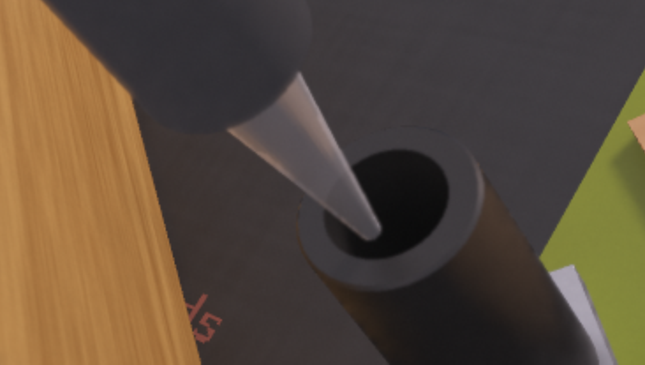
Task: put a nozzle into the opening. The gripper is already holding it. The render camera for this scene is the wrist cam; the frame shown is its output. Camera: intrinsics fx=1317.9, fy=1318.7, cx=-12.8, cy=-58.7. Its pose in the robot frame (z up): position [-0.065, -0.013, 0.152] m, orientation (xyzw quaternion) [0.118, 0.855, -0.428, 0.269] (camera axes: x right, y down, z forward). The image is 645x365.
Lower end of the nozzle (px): (370, 230)
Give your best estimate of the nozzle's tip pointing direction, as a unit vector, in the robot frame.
[0.01, -0.12, -0.99]
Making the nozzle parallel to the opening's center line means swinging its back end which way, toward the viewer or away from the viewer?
Away
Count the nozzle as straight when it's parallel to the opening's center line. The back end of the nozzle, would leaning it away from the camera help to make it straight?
Yes
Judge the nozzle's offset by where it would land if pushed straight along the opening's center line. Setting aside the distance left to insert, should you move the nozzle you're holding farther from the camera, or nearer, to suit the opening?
Farther
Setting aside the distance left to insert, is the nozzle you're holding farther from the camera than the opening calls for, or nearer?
Nearer
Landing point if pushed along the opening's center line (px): (375, 237)
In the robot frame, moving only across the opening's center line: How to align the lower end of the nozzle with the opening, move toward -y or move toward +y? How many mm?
3.8 mm -y
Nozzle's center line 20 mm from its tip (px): (289, 133)
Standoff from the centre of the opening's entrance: 1.2 mm
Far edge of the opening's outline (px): (355, 163)
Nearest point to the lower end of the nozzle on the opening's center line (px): (379, 196)
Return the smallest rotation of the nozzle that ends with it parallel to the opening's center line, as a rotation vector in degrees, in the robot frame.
[7, 0, 0]
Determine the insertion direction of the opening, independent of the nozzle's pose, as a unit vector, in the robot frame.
[0.00, 0.00, -1.00]
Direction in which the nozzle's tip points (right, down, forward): [0.55, 0.59, 0.58]
